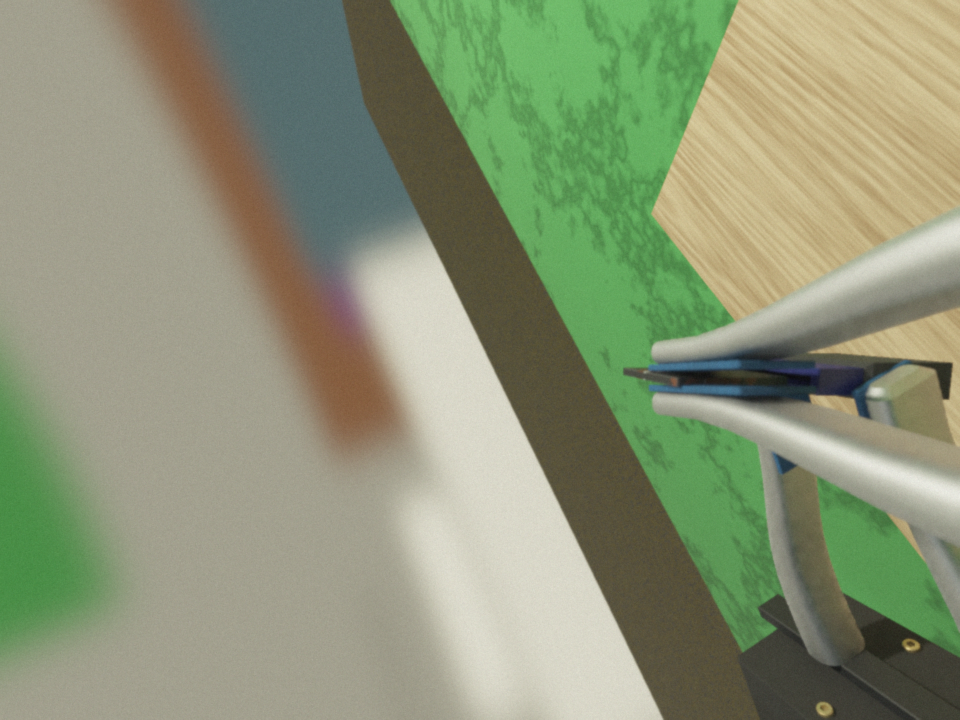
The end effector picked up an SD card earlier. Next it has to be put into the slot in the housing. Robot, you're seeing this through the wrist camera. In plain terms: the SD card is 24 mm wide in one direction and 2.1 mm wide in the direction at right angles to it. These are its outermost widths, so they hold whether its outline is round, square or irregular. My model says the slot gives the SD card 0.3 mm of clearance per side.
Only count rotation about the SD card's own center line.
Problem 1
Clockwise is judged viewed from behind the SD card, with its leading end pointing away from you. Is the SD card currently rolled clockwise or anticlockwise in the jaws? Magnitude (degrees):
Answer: 7° clockwise
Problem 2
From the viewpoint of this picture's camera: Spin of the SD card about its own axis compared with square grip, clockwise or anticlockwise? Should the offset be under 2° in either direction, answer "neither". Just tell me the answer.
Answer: Clockwise
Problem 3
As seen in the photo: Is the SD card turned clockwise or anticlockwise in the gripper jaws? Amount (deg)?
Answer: 7° clockwise
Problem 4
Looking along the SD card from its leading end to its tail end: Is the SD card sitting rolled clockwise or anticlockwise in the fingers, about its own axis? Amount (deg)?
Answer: 7° anticlockwise
